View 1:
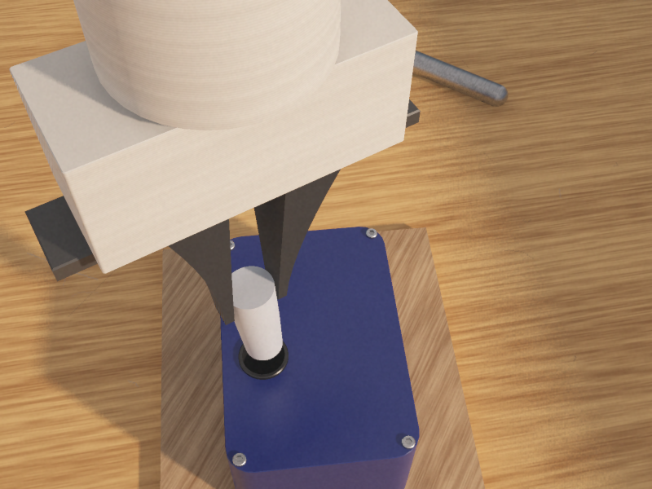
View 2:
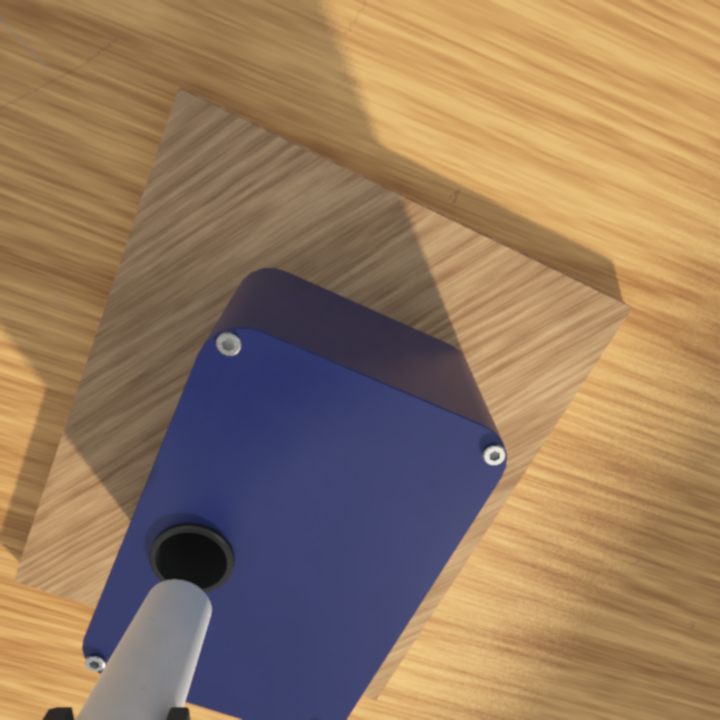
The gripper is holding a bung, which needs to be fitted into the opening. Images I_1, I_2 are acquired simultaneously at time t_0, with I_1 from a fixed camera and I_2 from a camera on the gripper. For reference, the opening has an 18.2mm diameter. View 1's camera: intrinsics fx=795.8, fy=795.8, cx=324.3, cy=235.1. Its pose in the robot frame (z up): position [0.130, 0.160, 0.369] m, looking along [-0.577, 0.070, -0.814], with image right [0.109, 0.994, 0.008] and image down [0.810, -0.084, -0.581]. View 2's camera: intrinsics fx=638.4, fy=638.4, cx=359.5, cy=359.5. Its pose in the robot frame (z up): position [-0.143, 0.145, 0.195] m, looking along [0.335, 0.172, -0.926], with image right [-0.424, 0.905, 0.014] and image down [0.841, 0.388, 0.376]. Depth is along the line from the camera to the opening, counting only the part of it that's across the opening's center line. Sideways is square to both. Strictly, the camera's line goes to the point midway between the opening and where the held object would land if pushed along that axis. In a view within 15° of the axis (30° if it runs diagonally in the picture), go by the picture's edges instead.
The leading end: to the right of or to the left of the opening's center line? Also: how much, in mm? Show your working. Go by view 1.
Leading end at x=263, y=343, opening at x=263, y=354
Gap along the axis ≈ 13.4 mm
Pushed straight in, it lands at x=265, y=358
Its miss has a component of 1.8 px to the right
Scale that way ≈ 2.36 px/mm
Offset = 1.8 / 2.36 = 0.8 mm
Answer: Right, 0.8 mm
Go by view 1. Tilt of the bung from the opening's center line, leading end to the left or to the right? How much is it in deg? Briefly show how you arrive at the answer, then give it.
Leading end at x=263, y=343
30 mm back along its center line: x=254, y=306
If it were straight, that would be at x=259, y=306
The difference has a component of 5.2 px to the left
At about 2.64 px/mm, that's 5.2 / 2.64 = 2.0 mm
Its back end leans asin(2.0 / 30) = 4° that way, so its leading end points to the right
Answer: Right, 4°
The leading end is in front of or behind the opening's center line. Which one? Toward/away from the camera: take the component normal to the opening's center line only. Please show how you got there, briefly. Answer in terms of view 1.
View 1: leading end at x=263, y=343, opening at x=263, y=354
View 2: leading end at x=179, y=606, opening at x=191, y=561
Let g be the gap along the axis, d the offset away from view 1's camera, and s the offset to the right in view 1
s ≈ 0.7 mm
In view 1 it looks 4.6 mm out along the axis: 0.46 g + 0.89 d = 4.6
In view 2 it looks 10.2 mm out along the axis: 0.66 g - 0.75 d + 0.03 s = 10.2
Solving: g = 13.4 mm, d = -1.8 mm
Answer: In front
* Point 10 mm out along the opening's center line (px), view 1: x=262, y=343
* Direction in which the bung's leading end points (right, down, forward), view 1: [0.06, 0.58, 0.82]
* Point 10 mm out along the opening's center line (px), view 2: x=181, y=589
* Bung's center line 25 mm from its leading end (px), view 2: x=140, y=695
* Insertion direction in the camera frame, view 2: [-0.01, -0.38, 0.93]
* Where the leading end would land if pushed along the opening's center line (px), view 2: x=192, y=567
